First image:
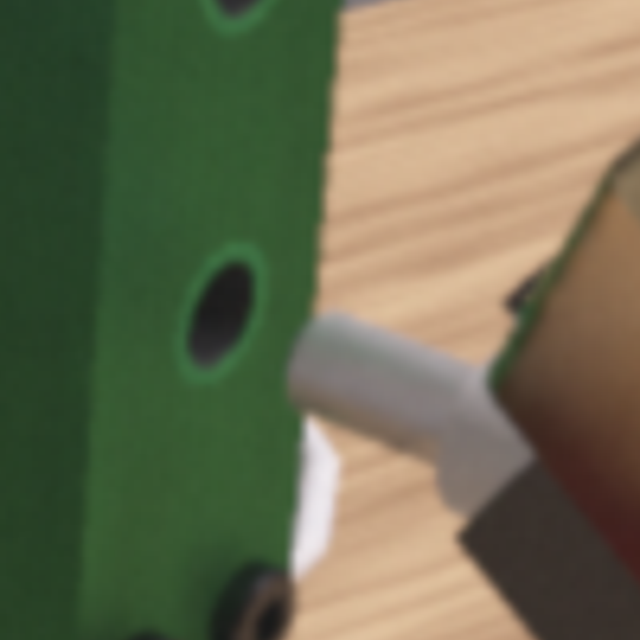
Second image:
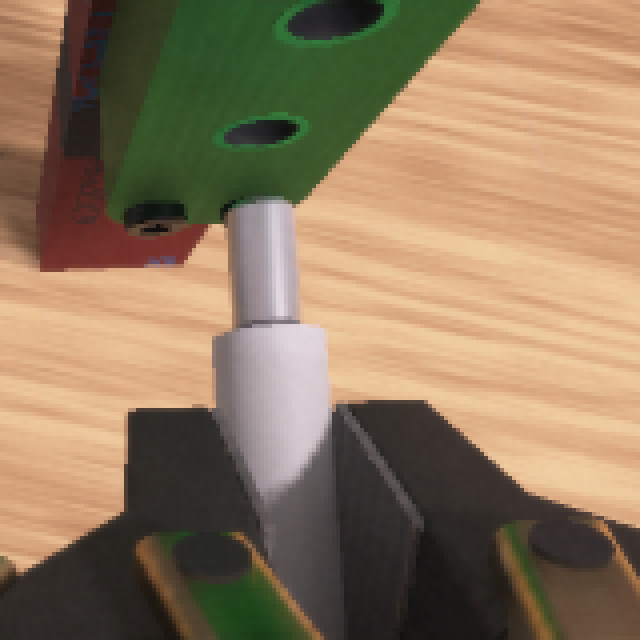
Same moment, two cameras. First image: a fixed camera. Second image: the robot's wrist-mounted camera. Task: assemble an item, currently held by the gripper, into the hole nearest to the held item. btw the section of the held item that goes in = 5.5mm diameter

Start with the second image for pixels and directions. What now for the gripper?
Shift the item 0.5 mm right. Then guide it straight in.
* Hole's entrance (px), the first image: (221, 314)
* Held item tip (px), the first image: (307, 356)
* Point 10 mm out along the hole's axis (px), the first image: (382, 379)
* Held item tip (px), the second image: (259, 202)
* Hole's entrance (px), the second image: (260, 133)
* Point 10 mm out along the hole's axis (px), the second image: (270, 252)
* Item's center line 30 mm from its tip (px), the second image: (283, 574)
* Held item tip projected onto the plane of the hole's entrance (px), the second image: (253, 133)
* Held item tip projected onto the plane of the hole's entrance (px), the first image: (214, 318)
